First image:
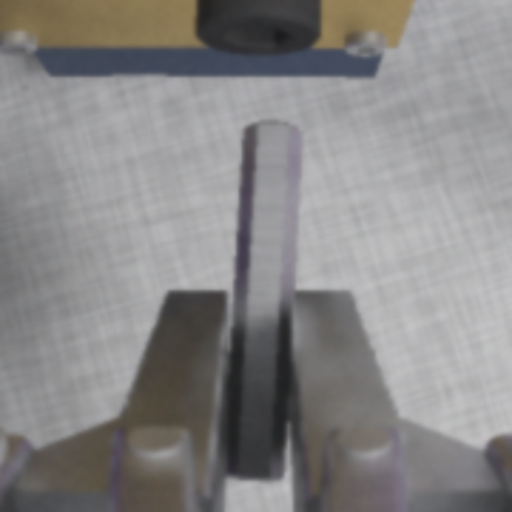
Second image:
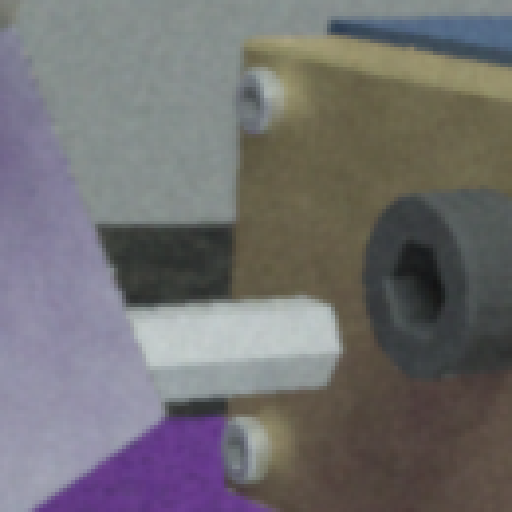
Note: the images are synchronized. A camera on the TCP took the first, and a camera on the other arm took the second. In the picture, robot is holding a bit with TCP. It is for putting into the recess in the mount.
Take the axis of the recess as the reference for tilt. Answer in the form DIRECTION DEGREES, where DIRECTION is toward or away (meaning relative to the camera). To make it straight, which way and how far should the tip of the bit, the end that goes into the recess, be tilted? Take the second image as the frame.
away 2.3
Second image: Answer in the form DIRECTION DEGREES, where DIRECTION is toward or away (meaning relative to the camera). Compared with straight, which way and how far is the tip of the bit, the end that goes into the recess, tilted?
toward 2.3
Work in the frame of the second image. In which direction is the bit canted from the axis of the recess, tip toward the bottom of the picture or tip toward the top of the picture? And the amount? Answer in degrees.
Down, 1.3°
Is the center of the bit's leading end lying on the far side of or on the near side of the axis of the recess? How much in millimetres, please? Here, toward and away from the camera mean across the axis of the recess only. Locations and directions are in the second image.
Near side, 1.1 mm
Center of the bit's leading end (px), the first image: (273, 127)
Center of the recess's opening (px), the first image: (258, 37)
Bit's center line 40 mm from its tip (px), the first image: (254, 457)
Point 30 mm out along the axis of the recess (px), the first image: (255, 283)
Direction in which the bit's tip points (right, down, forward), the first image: [0.06, -0.98, 0.19]
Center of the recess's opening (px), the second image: (413, 287)
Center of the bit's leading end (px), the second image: (320, 341)
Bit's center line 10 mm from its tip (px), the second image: (211, 350)
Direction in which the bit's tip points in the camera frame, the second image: [0.85, 0.03, 0.53]
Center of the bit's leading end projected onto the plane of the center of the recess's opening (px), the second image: (425, 329)
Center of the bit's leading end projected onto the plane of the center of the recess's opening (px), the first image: (274, 45)
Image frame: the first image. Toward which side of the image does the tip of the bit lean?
Right
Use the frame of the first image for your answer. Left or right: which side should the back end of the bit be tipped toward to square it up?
Right
